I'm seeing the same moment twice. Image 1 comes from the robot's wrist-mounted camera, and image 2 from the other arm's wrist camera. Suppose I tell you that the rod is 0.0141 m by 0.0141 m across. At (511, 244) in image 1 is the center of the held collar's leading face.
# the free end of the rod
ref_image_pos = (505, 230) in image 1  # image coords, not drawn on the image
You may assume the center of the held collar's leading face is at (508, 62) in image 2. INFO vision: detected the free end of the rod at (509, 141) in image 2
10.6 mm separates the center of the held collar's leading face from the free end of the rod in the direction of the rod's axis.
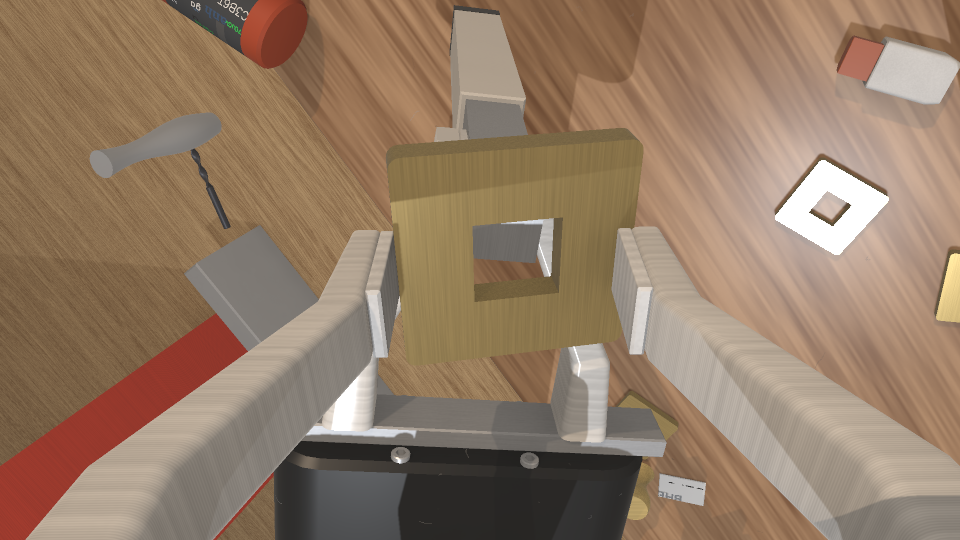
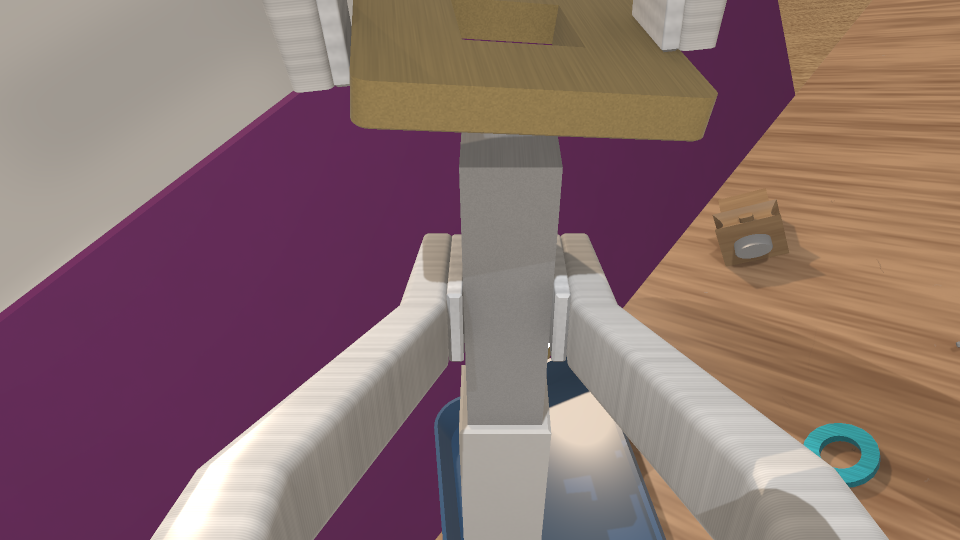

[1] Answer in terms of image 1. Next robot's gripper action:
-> Tilt the held collar's tail end 7° to the left, pivoting on its leading end. Twist it 8° clockwise, as seen from its tail end. Move the held collar 0.5 mm to the left and 2.9 mm further from the camera. Then slide it straight on.
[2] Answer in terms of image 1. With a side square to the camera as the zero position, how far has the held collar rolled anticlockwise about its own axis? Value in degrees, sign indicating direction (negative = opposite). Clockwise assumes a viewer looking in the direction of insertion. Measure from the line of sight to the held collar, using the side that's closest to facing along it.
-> -19
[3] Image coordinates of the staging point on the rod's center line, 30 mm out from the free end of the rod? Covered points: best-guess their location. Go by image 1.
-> (520, 321)
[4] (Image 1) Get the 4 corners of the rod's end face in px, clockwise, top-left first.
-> (474, 194), (547, 201), (535, 263), (466, 257)
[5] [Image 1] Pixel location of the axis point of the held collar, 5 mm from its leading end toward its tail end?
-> (516, 258)
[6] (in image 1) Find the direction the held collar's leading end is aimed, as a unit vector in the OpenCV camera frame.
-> [-0.17, -0.53, 0.83]
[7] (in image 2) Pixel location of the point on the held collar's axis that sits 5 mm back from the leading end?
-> (513, 26)
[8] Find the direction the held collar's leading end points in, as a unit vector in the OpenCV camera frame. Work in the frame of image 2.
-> [-0.12, 0.77, 0.63]
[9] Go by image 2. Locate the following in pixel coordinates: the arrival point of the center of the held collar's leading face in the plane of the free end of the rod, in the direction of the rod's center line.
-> (507, 132)
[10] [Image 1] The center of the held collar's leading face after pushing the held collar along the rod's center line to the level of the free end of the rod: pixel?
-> (506, 217)
